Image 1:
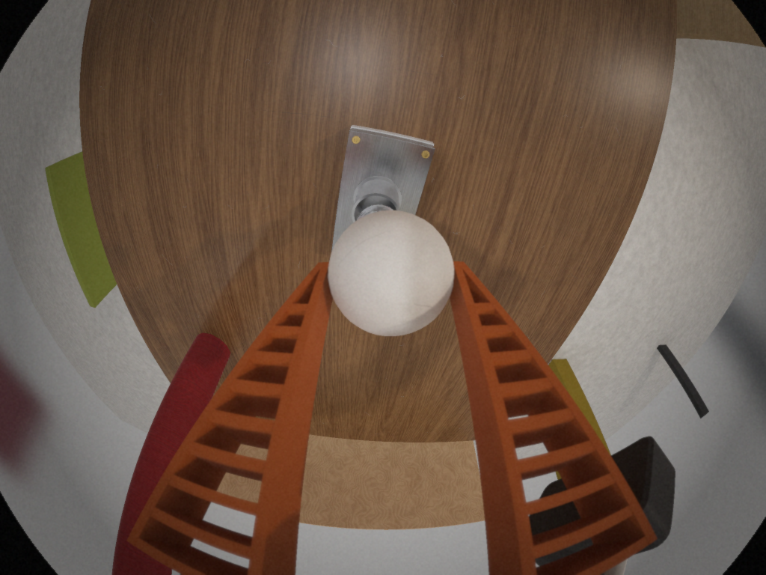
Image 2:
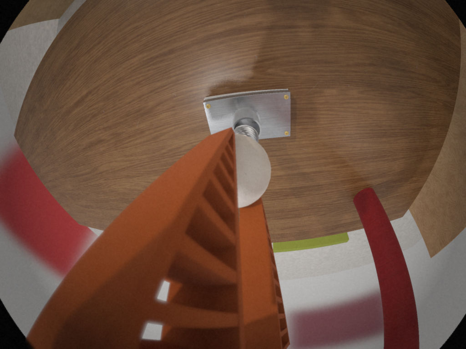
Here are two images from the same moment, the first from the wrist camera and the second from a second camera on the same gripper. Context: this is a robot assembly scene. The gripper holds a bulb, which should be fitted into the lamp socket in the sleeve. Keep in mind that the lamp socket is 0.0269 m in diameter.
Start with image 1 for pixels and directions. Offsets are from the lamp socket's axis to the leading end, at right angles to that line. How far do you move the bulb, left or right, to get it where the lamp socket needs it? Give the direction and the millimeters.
2 mm left
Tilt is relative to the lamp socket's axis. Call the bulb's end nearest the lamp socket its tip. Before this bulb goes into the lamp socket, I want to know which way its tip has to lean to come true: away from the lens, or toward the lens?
Toward the lens
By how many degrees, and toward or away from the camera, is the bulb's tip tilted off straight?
9 degrees, away from the camera.
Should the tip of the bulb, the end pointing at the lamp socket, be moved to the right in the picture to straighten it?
Yes
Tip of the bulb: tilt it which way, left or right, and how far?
7° to the right
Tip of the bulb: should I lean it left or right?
Right.
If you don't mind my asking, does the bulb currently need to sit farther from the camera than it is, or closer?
farther
